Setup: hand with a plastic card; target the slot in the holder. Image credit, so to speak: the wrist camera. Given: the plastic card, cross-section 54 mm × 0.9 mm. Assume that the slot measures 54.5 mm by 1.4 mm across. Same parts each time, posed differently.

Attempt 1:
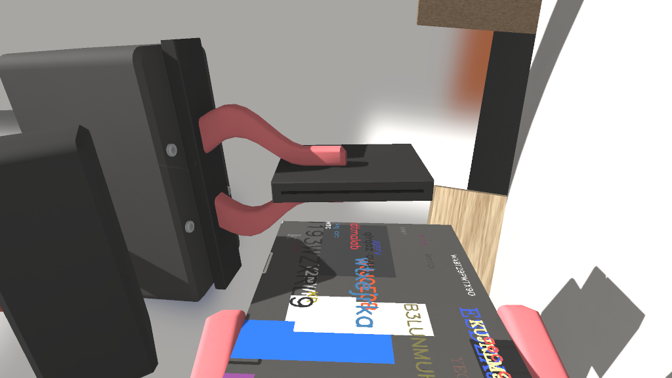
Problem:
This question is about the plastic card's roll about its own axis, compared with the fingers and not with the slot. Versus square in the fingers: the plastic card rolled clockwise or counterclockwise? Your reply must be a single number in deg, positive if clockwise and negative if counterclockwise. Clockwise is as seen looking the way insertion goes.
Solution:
1

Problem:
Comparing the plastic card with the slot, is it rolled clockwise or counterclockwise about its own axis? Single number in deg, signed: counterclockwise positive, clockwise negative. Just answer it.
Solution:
-1
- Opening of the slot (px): (352, 191)

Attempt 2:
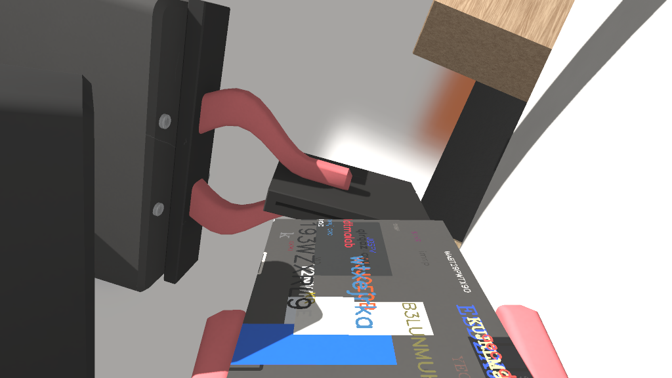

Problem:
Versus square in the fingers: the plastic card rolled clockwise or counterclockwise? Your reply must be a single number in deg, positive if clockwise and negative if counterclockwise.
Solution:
2

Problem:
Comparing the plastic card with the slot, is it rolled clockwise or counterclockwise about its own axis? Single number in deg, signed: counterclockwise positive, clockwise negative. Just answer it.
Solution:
16
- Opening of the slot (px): (351, 222)

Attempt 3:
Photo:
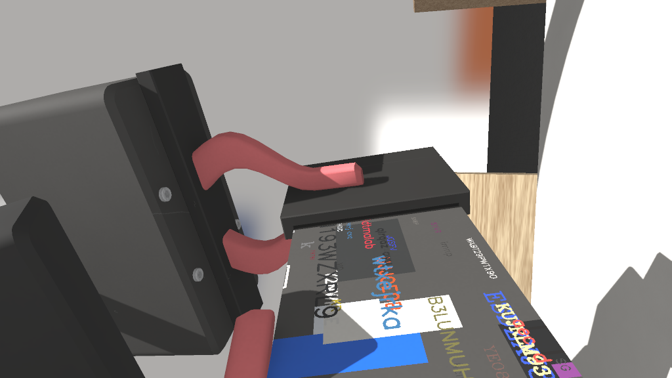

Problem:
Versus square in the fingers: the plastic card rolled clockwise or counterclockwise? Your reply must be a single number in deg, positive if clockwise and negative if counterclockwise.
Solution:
-8

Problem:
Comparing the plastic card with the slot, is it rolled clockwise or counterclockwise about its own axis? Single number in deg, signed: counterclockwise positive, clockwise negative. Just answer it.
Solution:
0
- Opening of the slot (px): (375, 216)

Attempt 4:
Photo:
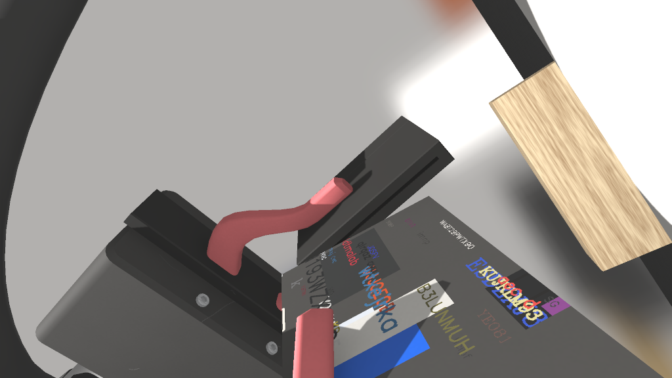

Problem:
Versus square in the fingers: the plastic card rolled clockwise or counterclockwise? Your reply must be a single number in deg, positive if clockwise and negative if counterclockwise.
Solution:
-26

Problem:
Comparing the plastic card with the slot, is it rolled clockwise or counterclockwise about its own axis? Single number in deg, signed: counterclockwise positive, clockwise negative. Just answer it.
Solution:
-16
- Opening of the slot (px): (373, 214)

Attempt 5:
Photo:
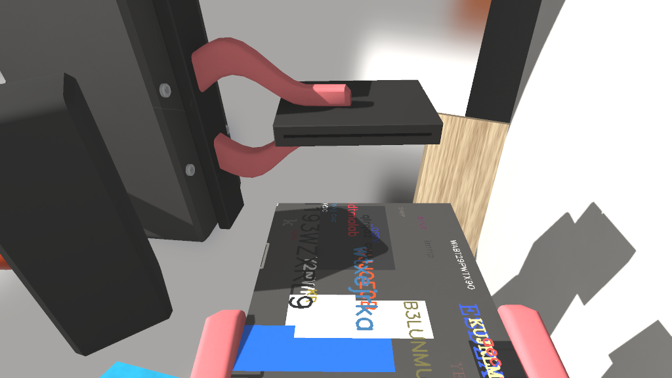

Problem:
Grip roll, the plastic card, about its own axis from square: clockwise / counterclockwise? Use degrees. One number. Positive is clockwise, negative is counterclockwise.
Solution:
0

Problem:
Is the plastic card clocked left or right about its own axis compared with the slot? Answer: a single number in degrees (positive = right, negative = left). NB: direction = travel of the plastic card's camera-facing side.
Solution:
0
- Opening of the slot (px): (357, 135)

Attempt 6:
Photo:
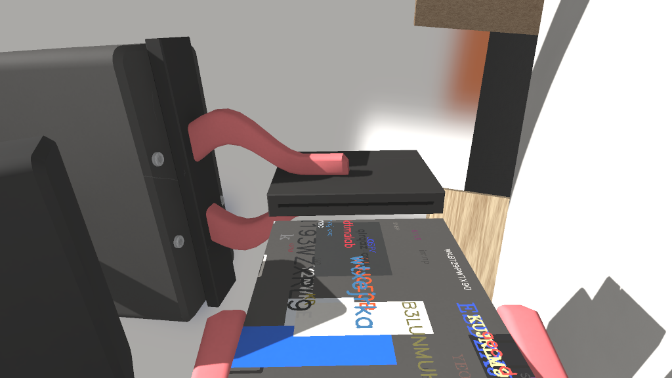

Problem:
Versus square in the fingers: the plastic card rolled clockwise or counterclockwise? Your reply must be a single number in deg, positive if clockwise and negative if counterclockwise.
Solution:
0

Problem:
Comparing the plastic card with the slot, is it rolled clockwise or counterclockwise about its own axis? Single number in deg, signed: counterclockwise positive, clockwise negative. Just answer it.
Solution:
0
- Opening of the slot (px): (356, 204)

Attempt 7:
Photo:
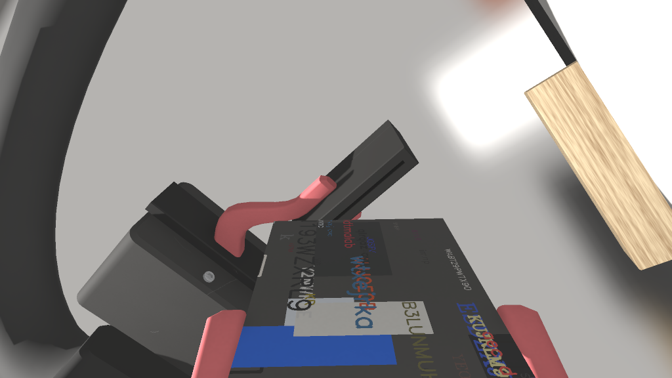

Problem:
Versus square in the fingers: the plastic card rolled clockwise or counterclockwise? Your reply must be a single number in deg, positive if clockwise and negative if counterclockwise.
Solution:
0

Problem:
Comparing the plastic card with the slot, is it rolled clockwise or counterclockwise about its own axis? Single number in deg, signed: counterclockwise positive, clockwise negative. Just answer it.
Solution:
-43
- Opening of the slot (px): (348, 208)

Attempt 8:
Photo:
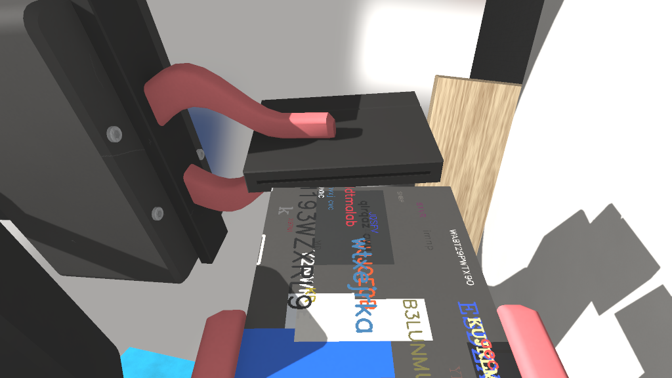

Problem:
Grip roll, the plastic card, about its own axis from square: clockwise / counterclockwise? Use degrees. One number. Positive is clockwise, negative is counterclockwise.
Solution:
0

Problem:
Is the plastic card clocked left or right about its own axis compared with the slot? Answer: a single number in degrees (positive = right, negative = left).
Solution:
2
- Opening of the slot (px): (343, 177)
